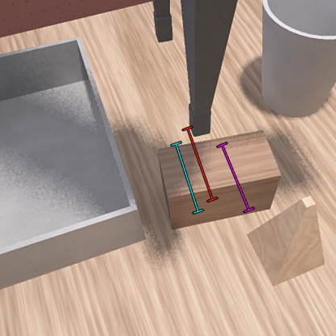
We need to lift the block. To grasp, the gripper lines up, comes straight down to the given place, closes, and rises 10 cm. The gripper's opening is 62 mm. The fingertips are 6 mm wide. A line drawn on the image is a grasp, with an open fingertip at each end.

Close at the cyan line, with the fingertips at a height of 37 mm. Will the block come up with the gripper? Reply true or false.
true
